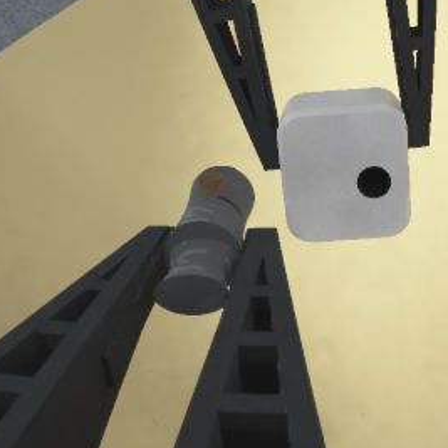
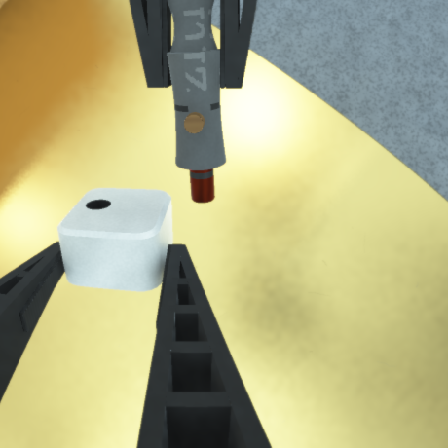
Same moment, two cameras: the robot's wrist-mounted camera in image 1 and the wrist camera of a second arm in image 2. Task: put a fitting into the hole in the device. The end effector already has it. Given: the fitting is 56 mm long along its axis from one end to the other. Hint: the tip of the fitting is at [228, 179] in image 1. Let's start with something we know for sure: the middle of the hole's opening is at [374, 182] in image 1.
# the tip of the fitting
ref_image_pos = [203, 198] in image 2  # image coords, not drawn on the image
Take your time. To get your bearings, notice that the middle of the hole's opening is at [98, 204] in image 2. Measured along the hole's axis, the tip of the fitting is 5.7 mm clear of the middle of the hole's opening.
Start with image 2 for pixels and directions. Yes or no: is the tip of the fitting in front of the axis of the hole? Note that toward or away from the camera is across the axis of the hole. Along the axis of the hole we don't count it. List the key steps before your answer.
Image 2: tip at [203, 198], hole at [98, 204]
Image 1: tip at [228, 179], hole at [374, 182]
Let g be the gap along the axis, d the offset away from image 2's camera, and s the offset to the right in image 2
s ≈ 32.4 mm
In image 2 it looks -1.6 mm out along the axis: 0.92 g + 0.39 d - 0.05 s = -1.6
In image 1 it looks -4.6 mm out along the axis: 0.36 g + 0.92 d + 0.16 s = -4.6
Solving: g = 5.4 mm, d = -12.8 mm
=> yes
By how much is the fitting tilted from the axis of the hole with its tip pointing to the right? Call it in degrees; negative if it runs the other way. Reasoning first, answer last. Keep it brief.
Tip at [203, 198]
50 mm back along its center line: [192, 21]
If it were straight, that would be at [202, 21]
The difference has a component of 10.4 px to the left
At about 3.78 px/mm, that's 10.4 / 3.78 = 2.8 mm
Its back end leans asin(2.8 / 50) = 3° that way, so its tip points to the right
=> 3
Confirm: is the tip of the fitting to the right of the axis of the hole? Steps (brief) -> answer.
Tip at [203, 198], hole at [98, 204]
Gap along the axis ≈ 5.7 mm
Pushed straight in, it lands at [203, 216]
Its miss has a component of 104.4 px to the right
Scale that way ≈ 3.23 px/mm
Offset = 104.4 / 3.23 = 32.3 mm
=> yes
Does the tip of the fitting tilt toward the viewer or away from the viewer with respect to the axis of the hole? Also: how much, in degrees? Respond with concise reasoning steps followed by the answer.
If it were straight, the fitting would be seen about 67° from end-on
It's seen about 66° from end-on
Its back end leans 67 - 66 = 1° toward the viewer, so its tip points away from the viewer
=> 1 degree away
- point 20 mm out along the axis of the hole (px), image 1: [378, 215]
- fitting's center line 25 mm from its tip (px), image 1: [214, 220]
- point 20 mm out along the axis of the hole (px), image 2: [92, 144]
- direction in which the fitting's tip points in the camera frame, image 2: [0.06, 0.94, 0.34]
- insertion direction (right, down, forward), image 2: [0.01, 0.95, 0.32]
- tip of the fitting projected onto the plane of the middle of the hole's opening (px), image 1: [231, 171]
